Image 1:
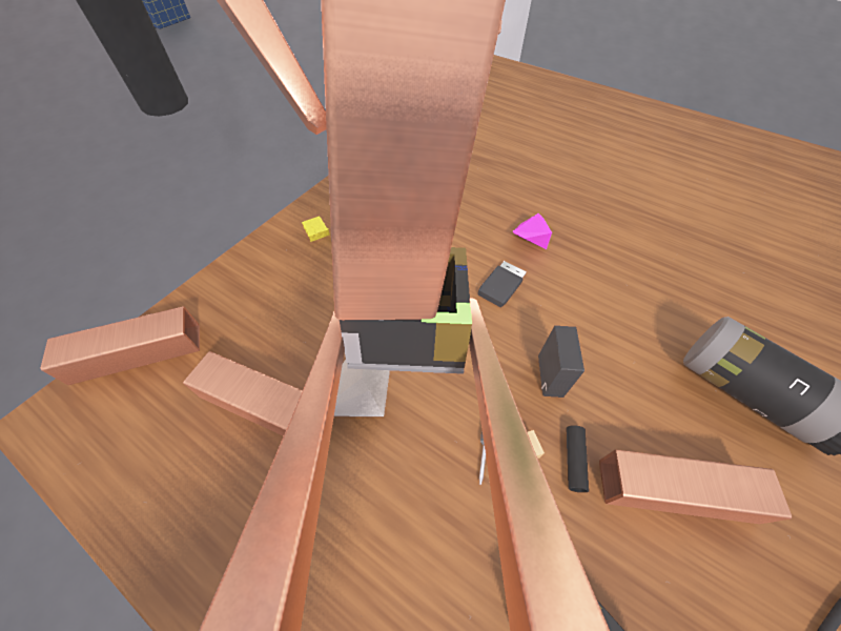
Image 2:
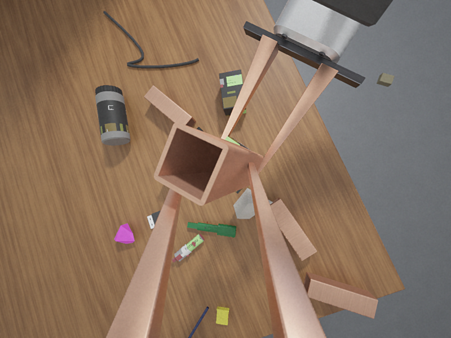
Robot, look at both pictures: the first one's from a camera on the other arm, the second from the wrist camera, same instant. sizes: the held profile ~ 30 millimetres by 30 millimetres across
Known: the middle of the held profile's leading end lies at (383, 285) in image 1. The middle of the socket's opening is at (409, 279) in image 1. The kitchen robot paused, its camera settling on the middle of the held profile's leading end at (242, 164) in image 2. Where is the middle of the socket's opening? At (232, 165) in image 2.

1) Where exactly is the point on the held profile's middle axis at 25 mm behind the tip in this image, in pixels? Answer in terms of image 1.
(389, 215)
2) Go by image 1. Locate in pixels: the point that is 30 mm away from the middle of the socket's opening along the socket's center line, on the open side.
(409, 194)
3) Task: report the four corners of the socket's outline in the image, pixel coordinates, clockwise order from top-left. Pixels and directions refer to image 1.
(369, 250), (454, 254), (457, 313), (355, 308)
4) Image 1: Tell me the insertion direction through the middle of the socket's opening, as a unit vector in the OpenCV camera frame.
[-0.02, 0.72, 0.70]
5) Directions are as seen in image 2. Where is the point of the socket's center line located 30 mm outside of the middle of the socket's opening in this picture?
(224, 167)
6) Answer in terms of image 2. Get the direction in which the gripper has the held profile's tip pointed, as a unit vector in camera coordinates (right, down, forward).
[0.32, -0.01, 0.95]
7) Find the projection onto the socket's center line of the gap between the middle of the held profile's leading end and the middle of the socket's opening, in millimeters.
2
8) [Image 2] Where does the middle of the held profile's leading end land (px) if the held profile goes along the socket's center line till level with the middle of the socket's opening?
(242, 164)
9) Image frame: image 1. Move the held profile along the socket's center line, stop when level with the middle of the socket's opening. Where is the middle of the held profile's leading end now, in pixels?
(383, 290)
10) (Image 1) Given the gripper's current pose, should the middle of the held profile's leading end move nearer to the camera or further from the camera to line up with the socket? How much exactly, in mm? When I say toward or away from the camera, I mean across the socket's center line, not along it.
5 mm further
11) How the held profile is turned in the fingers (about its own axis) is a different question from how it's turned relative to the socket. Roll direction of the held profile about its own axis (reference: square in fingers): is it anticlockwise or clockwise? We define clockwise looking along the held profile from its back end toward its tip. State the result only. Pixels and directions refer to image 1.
clockwise
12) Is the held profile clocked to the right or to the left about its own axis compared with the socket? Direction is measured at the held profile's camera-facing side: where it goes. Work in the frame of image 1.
right
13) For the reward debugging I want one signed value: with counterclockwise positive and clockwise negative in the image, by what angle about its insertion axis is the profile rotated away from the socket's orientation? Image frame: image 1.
10°
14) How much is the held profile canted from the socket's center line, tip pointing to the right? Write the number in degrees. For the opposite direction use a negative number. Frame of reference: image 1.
-6
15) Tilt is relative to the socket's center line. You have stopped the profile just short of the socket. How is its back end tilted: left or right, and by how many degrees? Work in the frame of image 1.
Right, 6°
